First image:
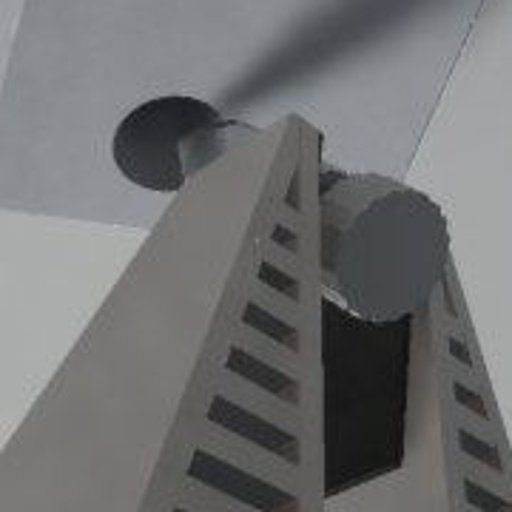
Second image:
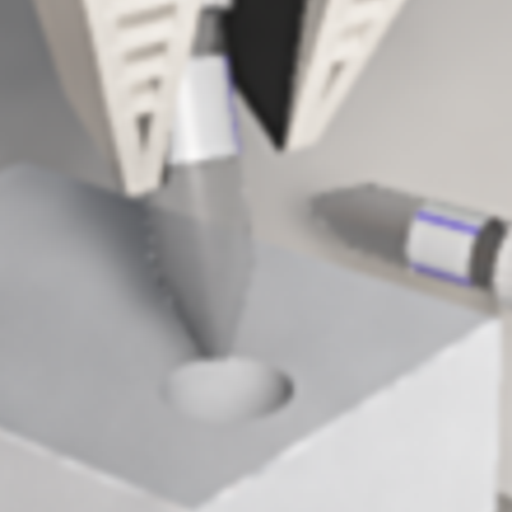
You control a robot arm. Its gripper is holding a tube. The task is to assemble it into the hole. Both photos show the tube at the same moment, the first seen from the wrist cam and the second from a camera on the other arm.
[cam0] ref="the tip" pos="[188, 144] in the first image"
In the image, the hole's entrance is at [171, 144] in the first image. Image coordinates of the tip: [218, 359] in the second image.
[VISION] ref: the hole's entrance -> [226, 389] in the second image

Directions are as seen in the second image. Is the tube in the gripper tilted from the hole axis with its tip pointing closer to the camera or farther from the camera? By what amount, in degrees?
24.8 degrees closer
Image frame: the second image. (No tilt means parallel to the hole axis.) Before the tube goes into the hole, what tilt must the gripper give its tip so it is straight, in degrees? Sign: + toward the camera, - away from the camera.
-24.8°
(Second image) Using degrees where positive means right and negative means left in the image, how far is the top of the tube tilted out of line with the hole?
-7.0°
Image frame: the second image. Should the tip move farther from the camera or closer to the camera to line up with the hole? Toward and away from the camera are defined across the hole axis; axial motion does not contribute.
closer
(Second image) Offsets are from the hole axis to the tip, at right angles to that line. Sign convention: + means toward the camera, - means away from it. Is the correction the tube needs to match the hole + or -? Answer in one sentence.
The correction is +.
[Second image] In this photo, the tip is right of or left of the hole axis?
left
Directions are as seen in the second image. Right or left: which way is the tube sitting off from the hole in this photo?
left
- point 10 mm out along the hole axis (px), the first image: [184, 198]
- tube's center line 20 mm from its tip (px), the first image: [282, 195]
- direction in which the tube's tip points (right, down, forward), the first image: [-0.61, -0.27, 0.74]
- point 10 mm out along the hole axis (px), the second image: [224, 295]
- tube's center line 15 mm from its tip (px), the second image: [196, 204]
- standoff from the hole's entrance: 2.3 mm
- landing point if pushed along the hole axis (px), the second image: [218, 379]
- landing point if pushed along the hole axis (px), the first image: [185, 132]
